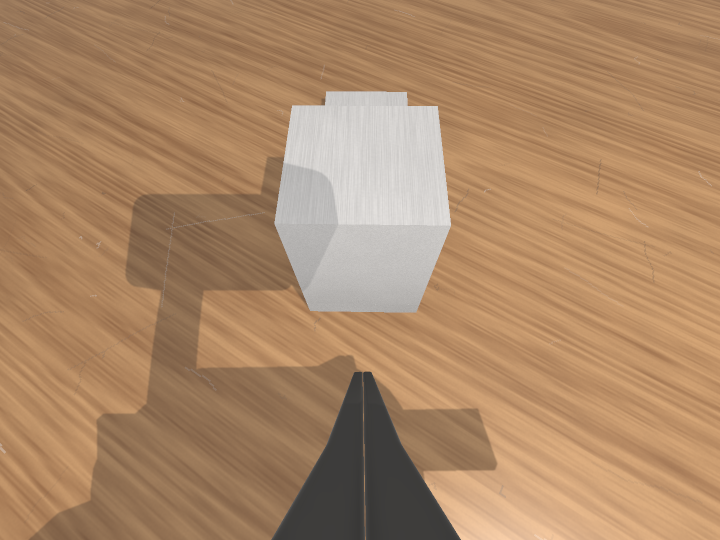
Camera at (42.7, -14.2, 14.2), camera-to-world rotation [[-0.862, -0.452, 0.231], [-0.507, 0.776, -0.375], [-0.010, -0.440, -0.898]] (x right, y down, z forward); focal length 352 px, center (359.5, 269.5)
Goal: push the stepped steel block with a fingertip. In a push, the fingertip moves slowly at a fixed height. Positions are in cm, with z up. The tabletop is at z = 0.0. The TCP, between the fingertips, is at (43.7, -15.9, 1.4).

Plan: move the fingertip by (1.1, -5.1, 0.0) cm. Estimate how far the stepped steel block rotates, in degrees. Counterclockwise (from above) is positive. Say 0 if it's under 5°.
14

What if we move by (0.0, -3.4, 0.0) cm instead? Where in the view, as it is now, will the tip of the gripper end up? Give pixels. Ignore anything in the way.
(407, 302)

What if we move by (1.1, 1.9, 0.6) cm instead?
(302, 411)
